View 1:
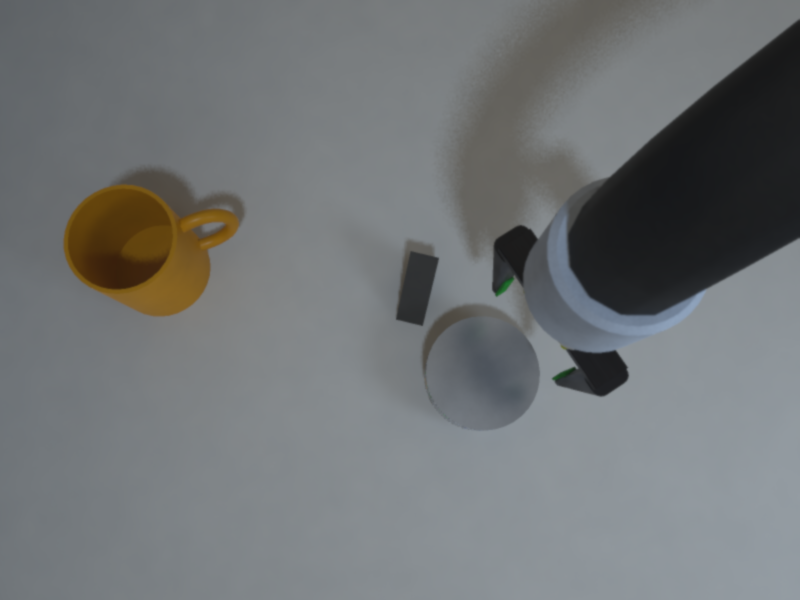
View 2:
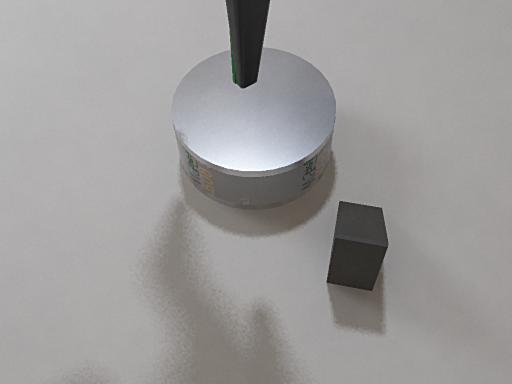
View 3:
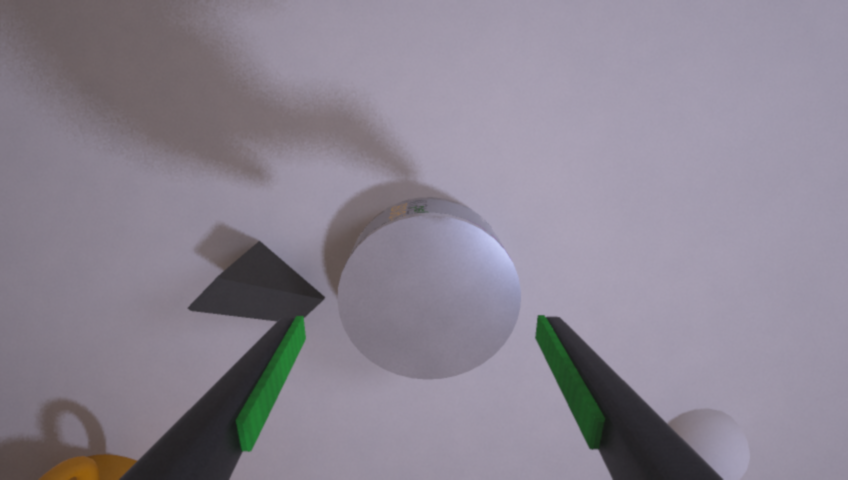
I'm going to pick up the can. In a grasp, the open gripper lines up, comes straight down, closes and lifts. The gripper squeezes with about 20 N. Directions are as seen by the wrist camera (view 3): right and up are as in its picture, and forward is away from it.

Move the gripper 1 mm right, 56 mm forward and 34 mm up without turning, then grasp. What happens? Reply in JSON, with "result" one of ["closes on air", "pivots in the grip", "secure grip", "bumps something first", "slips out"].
{"result": "closes on air"}

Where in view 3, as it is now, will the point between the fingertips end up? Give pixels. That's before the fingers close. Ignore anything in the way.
(425, 215)

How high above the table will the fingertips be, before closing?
38 mm

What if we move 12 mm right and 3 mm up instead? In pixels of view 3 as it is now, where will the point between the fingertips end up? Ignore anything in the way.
(465, 315)

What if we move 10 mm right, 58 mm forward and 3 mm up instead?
(444, 289)

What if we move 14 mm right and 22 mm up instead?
(470, 247)

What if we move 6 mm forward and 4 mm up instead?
(421, 306)

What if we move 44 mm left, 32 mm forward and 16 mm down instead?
(297, 351)

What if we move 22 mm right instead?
(498, 326)

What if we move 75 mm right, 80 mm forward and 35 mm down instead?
(577, 362)

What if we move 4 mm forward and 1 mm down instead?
(420, 325)
